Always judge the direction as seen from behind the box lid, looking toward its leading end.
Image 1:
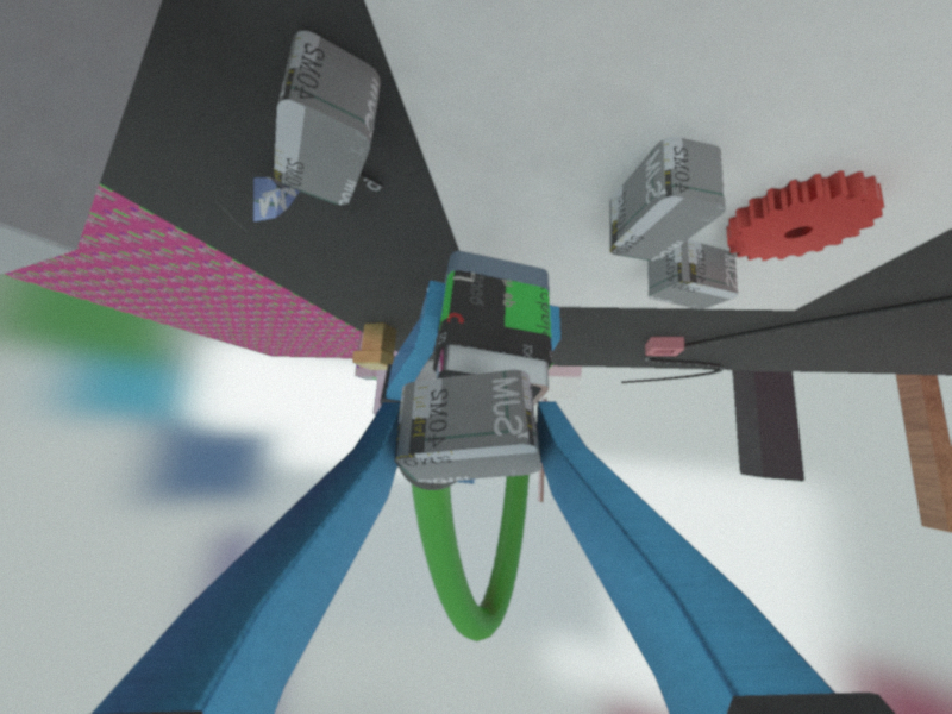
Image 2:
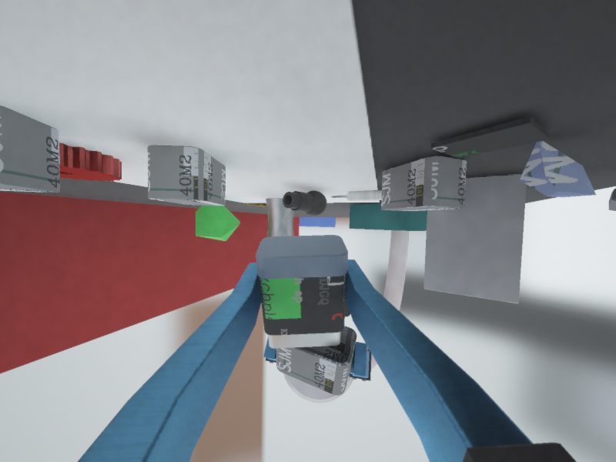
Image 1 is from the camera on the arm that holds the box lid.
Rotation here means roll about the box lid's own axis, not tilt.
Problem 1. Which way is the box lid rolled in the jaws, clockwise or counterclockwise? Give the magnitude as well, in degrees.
12° counterclockwise
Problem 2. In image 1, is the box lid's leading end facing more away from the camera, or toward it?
away
